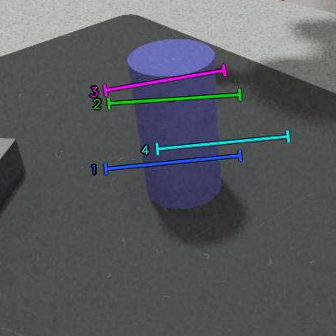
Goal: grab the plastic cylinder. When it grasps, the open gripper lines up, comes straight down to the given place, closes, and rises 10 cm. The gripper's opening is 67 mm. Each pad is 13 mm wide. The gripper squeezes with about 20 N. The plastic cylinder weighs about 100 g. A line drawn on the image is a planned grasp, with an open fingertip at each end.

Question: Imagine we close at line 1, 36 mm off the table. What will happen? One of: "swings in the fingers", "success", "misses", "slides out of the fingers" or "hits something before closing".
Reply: slides out of the fingers
